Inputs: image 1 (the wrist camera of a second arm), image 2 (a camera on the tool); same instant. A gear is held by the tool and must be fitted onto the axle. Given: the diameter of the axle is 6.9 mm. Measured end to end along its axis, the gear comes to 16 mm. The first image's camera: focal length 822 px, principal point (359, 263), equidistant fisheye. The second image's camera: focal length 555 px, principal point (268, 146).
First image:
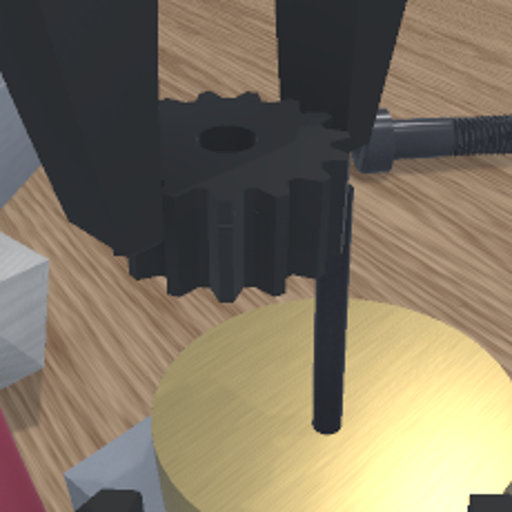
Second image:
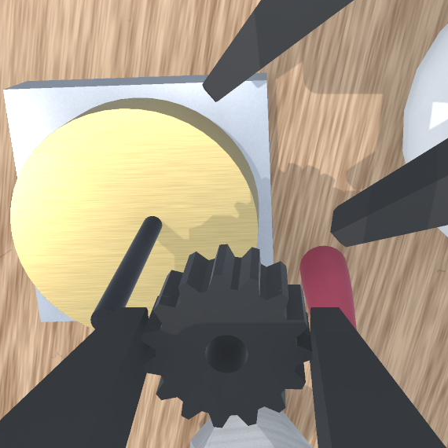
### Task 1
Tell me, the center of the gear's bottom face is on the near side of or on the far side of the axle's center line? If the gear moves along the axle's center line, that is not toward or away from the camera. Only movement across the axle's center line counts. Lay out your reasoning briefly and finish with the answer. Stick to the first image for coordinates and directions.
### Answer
The first image: leading end at (227, 231), axle at (335, 188)
The second image: leading end at (231, 315), axle at (104, 320)
Let g be the gap along the axis, d the offset away from the first image's camera, and s the offset to the right in the first image
s ≈ -18.3 mm
In the first image it looks -7.2 mm out along the axis: 0.89 g + 0.46 d + 0.03 s = -7.2
In the second image it looks -12.6 mm out along the axis: 0.59 g + 0.77 d - 0.26 s = -12.6
Solving: g = 6.9 mm, d = -27.8 mm
=> near side

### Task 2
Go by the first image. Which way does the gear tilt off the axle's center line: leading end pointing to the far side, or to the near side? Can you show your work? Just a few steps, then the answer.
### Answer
Leading end at (227, 231)
10 mm back along its center line: (227, 174)
If it were straight, that would be at (225, 173)
The difference has a component of 0.8 px to the near side
At about 3.07 px/mm, that's 0.8 / 3.07 = 0.3 mm
Its back end leans asin(0.3 / 10) = 2° that way, so its leading end points to the far side
=> far side
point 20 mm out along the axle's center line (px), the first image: (340, 89)
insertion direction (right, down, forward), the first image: [-0.05, 0.84, 0.54]
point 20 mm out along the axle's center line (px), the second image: (77, 372)
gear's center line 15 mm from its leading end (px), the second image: (226, 351)
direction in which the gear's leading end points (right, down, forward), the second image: [0.00, -0.22, 0.97]
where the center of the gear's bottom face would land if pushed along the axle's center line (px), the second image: (233, 299)
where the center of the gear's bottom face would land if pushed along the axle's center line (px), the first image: (229, 270)
